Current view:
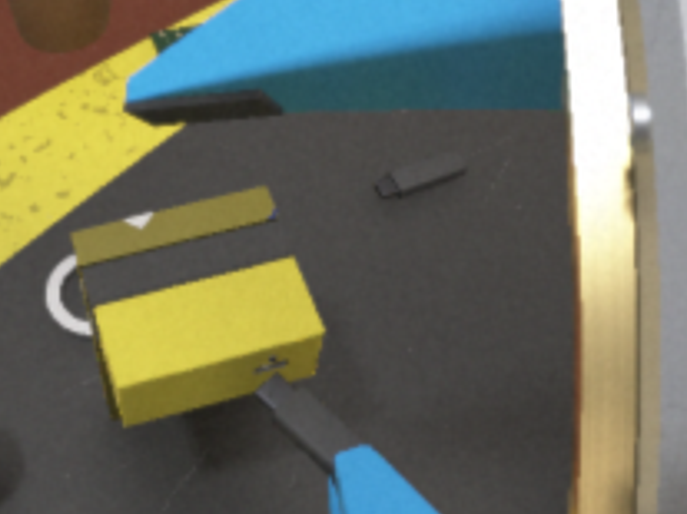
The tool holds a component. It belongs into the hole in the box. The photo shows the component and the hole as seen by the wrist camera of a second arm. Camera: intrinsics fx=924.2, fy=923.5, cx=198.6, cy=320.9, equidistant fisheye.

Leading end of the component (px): x=265, y=382
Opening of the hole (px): x=270, y=366
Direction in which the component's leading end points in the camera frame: [-0.69, -0.64, 0.34]
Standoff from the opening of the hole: 3.7 mm
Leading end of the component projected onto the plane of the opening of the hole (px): x=260, y=369
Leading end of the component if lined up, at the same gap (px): x=275, y=380
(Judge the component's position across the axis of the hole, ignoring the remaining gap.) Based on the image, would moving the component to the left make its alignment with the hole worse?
Yes
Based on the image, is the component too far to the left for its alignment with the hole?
Yes
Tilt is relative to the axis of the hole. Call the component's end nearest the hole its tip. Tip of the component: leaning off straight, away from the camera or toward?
Toward
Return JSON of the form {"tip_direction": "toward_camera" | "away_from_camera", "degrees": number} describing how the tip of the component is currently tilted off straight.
{"tip_direction": "toward_camera", "degrees": 8}
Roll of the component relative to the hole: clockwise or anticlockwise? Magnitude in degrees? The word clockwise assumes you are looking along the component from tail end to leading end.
Hard to tell from this view: probably between 9° clockwise and 35° anticlockwise. A closer look or another angle would help.
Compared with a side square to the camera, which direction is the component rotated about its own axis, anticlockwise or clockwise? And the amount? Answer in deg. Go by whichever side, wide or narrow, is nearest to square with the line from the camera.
Hard to tell from this view: somewhere between 51° clockwise and 7° clockwise. I'd look again from closer, or from another side.
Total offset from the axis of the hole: 2.6 mm
